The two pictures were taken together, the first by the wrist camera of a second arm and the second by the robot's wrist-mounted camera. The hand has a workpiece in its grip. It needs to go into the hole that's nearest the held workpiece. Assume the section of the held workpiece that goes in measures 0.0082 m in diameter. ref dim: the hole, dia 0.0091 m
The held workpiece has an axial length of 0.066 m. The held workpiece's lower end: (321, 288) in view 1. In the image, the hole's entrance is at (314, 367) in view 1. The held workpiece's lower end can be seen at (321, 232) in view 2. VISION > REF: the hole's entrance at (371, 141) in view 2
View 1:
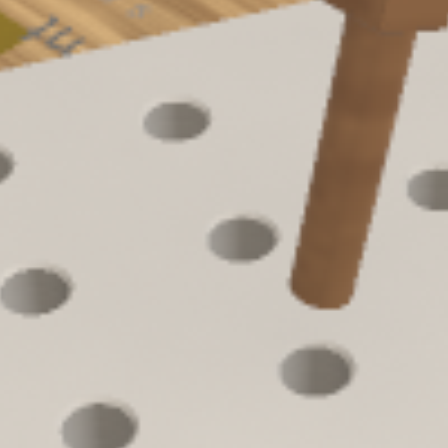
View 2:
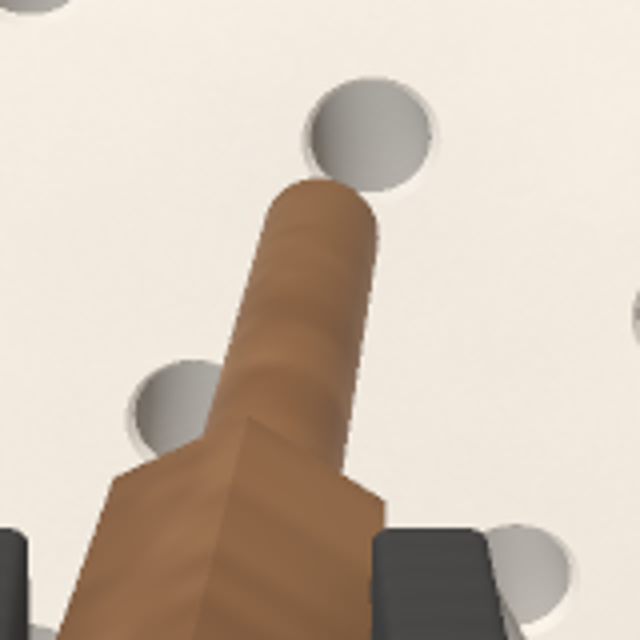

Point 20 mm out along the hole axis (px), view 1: (318, 243)
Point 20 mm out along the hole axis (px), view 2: (396, 284)
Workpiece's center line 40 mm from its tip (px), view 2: (247, 563)
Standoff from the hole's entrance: 0.0087 m
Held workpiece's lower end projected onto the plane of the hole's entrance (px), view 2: (314, 174)
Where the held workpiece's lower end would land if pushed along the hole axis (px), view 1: (319, 340)
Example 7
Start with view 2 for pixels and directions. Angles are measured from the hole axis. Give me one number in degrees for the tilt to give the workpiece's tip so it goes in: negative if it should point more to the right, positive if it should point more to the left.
+8°
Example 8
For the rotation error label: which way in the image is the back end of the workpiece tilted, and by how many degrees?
Left, 8°
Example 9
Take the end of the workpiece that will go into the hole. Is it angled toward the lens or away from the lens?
Away from the lens
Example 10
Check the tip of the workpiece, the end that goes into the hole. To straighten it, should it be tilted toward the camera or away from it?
Toward the camera
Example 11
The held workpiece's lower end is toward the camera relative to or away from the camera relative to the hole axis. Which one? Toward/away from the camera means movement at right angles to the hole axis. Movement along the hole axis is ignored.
Away
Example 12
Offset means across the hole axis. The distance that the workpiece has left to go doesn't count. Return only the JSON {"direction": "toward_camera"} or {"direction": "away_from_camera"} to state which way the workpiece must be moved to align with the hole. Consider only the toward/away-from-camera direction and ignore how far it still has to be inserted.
{"direction": "toward_camera"}
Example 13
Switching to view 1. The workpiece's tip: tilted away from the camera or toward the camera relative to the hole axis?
Toward
